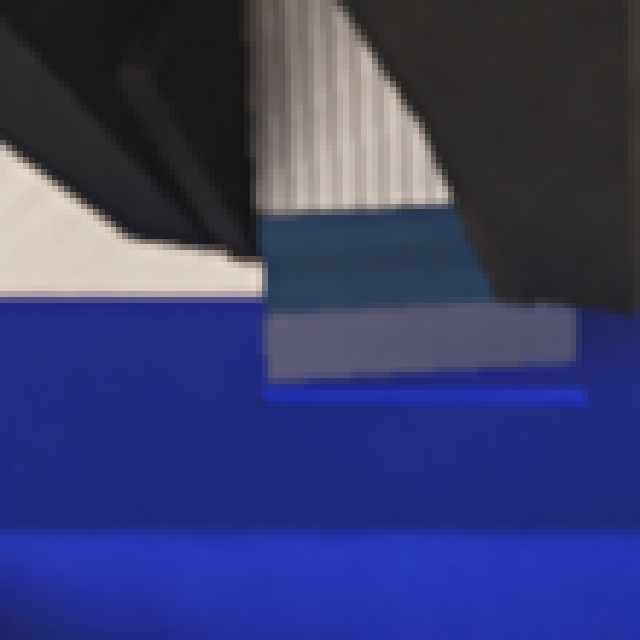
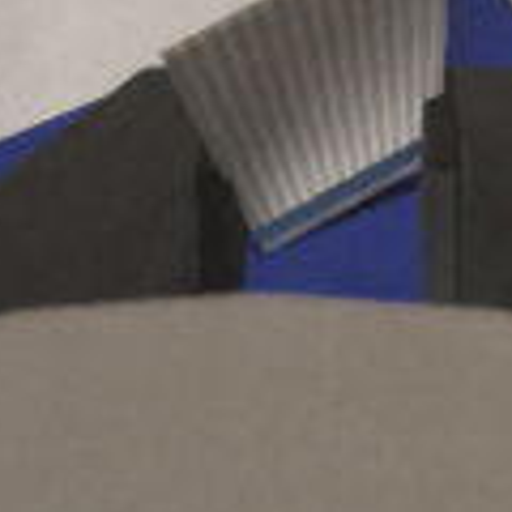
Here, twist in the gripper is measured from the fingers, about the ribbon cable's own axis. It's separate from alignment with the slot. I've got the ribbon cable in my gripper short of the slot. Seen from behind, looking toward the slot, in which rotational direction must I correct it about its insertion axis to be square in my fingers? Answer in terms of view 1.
Clockwise

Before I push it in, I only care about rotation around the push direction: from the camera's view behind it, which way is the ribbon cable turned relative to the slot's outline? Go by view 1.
Counterclockwise

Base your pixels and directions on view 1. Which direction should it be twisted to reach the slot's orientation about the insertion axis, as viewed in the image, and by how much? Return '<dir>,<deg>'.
clockwise,5

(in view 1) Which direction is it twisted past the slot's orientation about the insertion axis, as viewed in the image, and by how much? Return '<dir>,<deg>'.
counterclockwise,5

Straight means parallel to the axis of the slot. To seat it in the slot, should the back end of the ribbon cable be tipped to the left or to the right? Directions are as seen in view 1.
right
